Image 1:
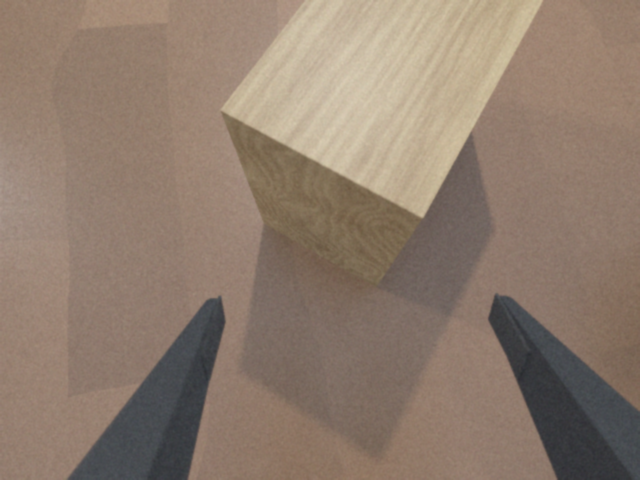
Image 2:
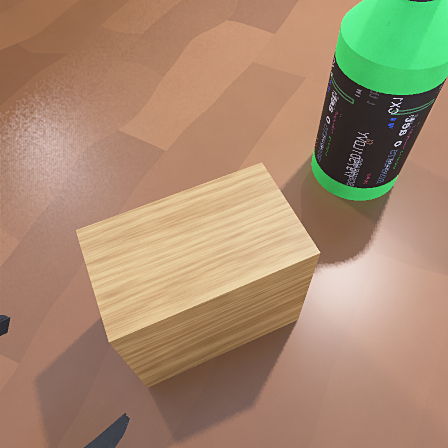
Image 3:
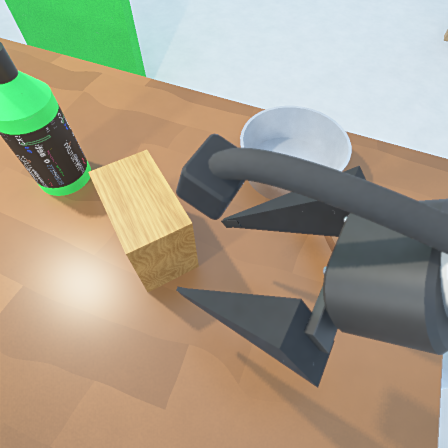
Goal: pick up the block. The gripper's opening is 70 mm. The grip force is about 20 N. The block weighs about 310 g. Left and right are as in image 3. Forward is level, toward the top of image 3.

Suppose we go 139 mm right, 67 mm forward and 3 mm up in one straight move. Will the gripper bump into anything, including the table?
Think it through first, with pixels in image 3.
Path of the gripper's tip: (203, 255) to (351, 191)
Height above the table: 72 mm to 75 mm
Nothing is in the way.
Answer: No
